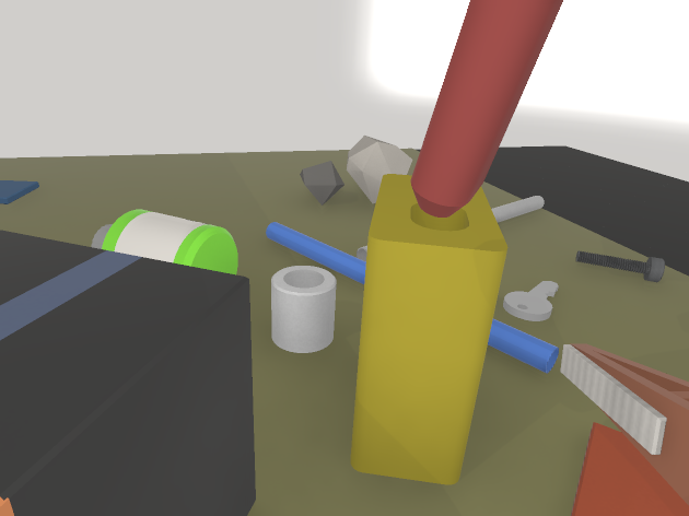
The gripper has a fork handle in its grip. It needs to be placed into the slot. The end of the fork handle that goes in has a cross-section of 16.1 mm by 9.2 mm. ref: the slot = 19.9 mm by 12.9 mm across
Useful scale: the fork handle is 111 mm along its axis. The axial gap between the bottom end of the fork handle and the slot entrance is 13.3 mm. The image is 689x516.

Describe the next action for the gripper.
Tilt the fork handle's upper end 11 degrees to the left and 13 degrees further from the camera, pivoting on its lower end. Twist it 20 degrees anticlockwise, as seen from its upper end. Shift the fork handle 33 mm further from the camera. Then slide it straight in.
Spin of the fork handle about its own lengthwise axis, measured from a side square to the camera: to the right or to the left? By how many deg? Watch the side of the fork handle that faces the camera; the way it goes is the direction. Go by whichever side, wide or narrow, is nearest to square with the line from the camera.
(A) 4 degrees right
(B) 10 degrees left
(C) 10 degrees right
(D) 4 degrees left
B
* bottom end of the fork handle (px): (440, 201)
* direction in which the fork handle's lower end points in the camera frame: [-0.20, 0.75, 0.63]
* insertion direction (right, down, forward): [-0.06, 0.91, 0.42]
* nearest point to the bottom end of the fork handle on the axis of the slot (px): (447, 157)
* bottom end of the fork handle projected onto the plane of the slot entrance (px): (429, 277)
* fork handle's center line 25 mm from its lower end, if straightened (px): (465, 25)
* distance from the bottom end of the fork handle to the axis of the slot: 33 mm
